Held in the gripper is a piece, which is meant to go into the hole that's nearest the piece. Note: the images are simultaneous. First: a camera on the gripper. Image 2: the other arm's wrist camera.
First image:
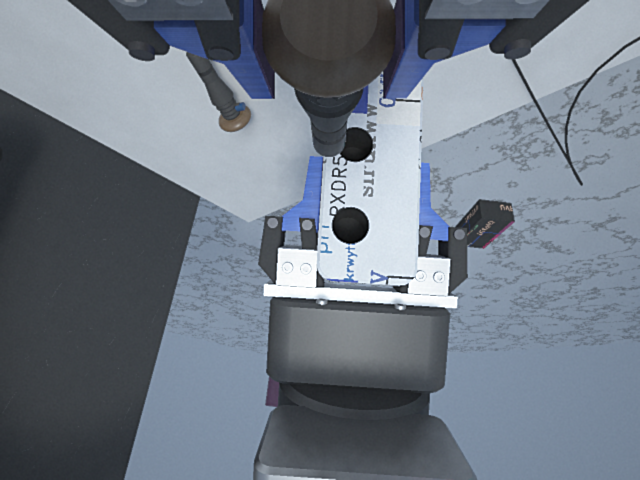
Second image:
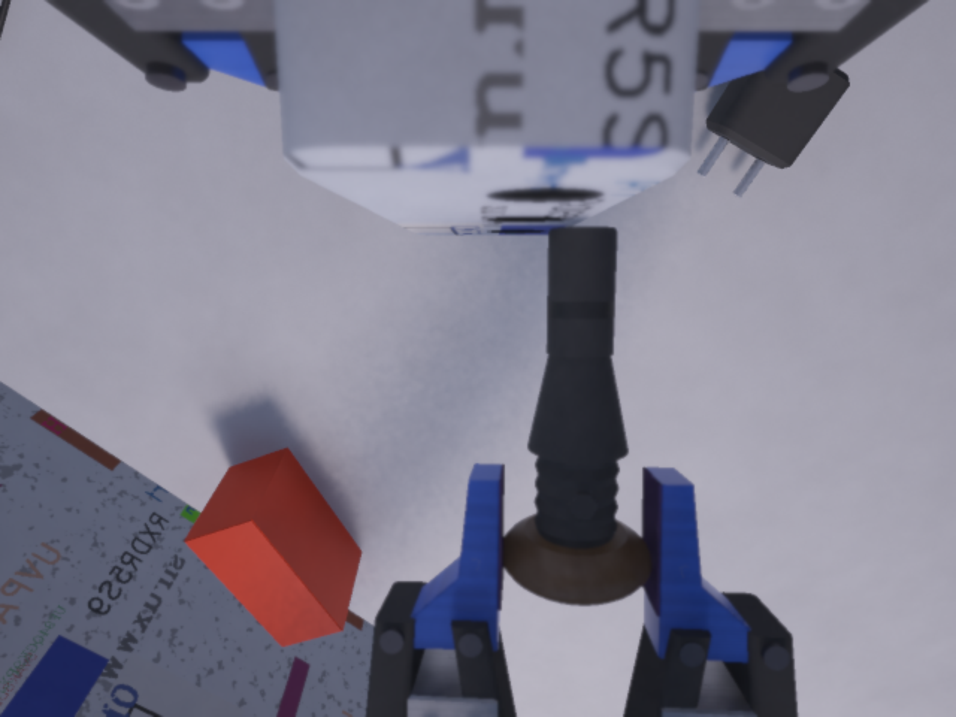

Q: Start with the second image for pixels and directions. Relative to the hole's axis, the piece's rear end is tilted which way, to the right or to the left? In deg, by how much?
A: 0 deg

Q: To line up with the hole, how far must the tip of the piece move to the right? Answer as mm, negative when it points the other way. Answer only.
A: -10.6

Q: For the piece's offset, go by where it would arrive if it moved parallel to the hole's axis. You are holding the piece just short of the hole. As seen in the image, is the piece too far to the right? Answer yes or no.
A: Yes
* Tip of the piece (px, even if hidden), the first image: (328, 142)
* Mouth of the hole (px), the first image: (355, 144)
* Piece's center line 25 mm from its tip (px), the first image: (328, 113)
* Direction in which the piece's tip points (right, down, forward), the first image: [0.01, 0.11, 0.99]
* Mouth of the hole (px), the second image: (526, 219)
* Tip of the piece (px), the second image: (582, 228)
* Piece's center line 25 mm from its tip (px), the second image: (579, 360)
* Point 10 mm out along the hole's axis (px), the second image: (525, 273)
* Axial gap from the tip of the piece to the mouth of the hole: 1.8 mm
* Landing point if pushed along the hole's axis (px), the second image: (582, 219)
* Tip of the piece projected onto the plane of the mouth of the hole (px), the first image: (328, 143)

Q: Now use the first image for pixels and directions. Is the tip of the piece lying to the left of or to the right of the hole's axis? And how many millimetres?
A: Left, 10.6 mm
